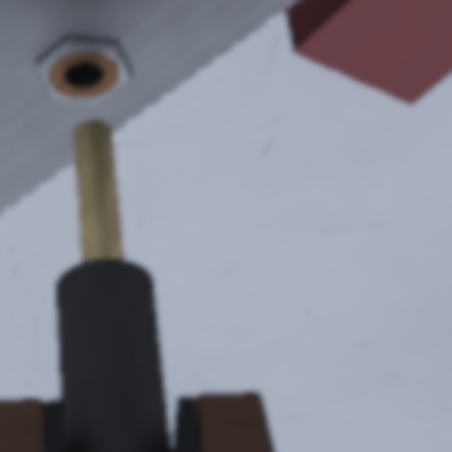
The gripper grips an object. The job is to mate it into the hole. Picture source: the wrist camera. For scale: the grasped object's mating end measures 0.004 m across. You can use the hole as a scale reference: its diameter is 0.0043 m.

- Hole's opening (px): (84, 75)
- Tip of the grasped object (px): (92, 127)
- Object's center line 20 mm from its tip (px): (106, 306)
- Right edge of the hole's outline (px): (105, 73)
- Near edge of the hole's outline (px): (83, 61)
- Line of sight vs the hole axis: 50 deg
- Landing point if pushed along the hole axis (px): (88, 70)
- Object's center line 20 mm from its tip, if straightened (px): (103, 306)
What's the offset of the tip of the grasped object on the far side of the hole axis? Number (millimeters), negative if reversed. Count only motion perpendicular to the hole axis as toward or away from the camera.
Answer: -1
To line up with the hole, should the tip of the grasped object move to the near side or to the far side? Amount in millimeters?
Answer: 1 mm to the far side
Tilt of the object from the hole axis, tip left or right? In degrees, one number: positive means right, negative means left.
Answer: -1
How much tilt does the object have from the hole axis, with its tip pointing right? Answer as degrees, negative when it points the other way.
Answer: -1
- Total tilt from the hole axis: 1 deg
